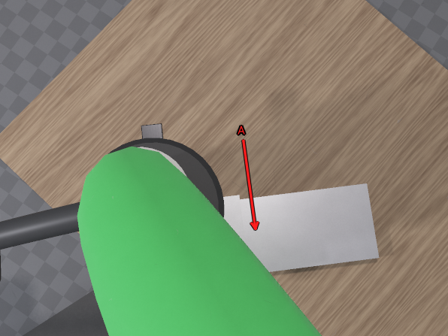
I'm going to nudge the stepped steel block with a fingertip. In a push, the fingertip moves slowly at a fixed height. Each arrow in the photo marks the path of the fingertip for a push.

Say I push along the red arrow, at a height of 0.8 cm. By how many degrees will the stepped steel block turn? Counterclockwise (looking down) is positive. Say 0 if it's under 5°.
0
